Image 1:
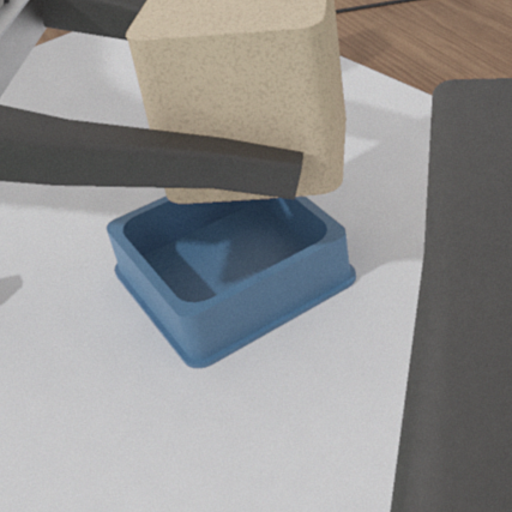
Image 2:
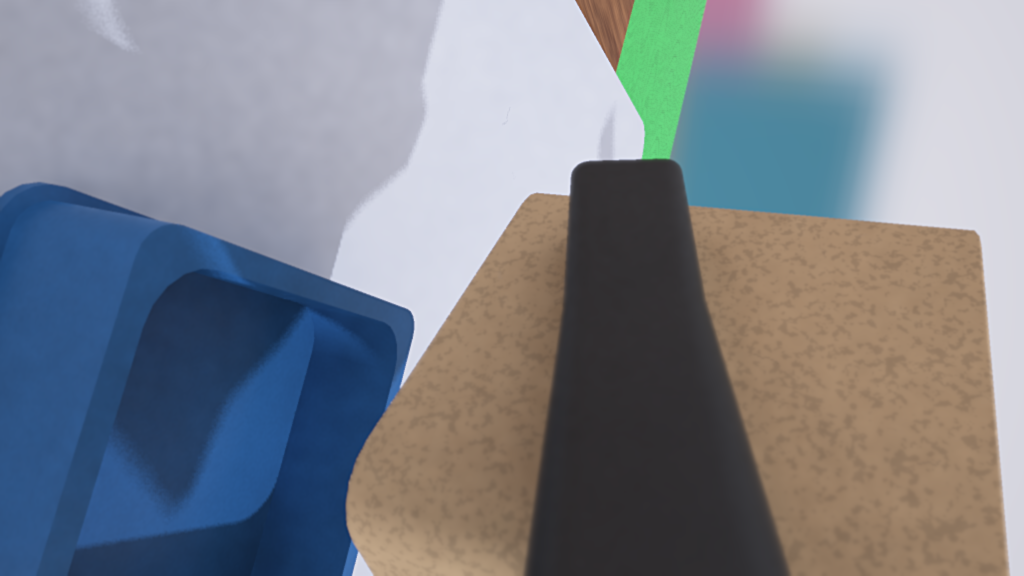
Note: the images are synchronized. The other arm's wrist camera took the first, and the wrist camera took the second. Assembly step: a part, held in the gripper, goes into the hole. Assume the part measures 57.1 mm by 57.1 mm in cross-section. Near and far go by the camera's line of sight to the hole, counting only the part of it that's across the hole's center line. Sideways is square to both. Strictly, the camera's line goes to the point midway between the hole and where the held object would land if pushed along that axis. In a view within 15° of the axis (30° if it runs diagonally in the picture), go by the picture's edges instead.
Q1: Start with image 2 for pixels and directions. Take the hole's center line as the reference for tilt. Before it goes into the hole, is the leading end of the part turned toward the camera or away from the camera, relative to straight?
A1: away

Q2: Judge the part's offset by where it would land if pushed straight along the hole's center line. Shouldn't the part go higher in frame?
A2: No

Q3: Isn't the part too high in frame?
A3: Yes

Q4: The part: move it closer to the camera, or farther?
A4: Closer

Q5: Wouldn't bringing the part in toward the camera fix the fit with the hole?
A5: Yes
